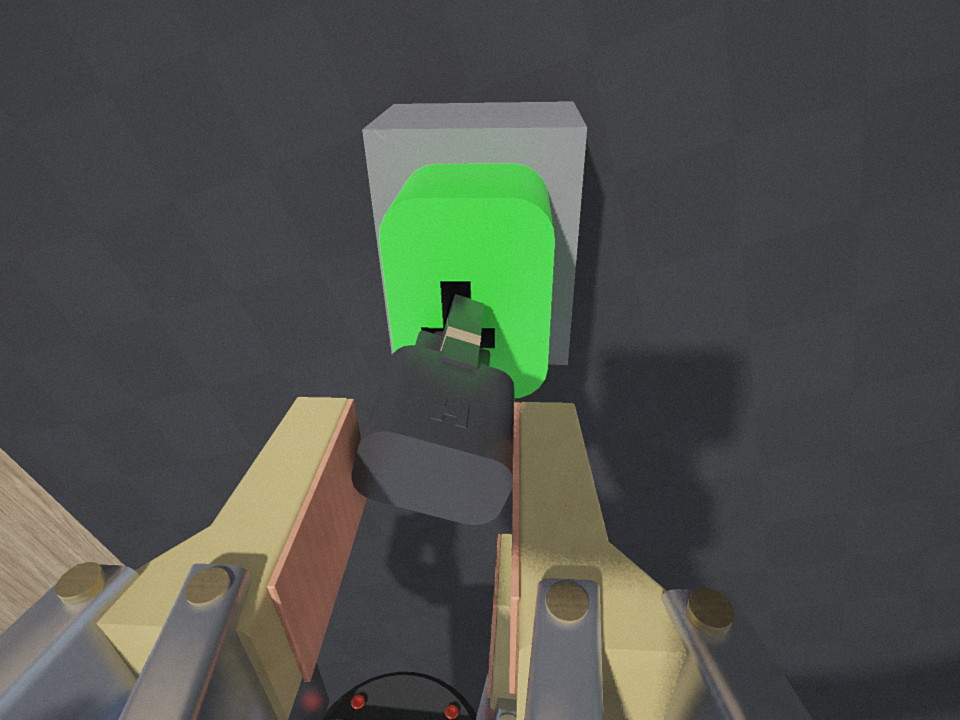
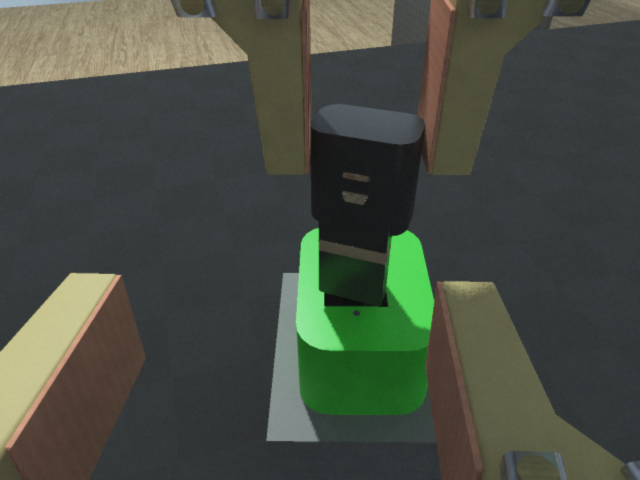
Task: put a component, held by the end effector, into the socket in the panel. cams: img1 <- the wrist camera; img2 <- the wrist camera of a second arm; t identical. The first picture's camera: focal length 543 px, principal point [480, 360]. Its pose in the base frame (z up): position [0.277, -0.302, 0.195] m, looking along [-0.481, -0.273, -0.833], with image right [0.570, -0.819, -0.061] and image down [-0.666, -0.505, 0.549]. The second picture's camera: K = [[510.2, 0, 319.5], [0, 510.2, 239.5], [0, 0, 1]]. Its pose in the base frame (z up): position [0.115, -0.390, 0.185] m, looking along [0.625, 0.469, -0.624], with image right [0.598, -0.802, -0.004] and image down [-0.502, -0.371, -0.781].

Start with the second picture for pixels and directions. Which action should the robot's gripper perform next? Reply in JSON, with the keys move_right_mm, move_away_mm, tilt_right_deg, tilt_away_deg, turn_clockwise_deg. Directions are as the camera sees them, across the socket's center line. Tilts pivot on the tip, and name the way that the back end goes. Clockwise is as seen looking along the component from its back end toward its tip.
{"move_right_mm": -1.0, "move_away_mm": 1.6, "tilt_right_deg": 0, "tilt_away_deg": 0, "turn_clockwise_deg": -19}
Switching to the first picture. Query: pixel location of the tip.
[459, 329]
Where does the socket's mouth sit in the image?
[457, 315]
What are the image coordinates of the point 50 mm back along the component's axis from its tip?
[433, 473]
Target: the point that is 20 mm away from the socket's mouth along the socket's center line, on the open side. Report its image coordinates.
[448, 358]
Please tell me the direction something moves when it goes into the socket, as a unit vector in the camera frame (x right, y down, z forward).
[0.06, -0.55, 0.83]
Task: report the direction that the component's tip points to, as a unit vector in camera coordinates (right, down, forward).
[0.06, -0.55, 0.83]
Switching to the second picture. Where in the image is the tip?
[358, 279]
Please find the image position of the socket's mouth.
[354, 284]
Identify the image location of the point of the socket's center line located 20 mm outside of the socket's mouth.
[357, 233]
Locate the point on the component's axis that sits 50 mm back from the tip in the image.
[367, 129]
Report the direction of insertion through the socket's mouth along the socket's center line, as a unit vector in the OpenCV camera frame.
[0.00, 0.78, 0.62]
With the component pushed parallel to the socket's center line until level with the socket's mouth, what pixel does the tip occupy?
[357, 288]
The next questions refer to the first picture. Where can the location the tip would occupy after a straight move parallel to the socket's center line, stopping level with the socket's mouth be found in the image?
[460, 321]
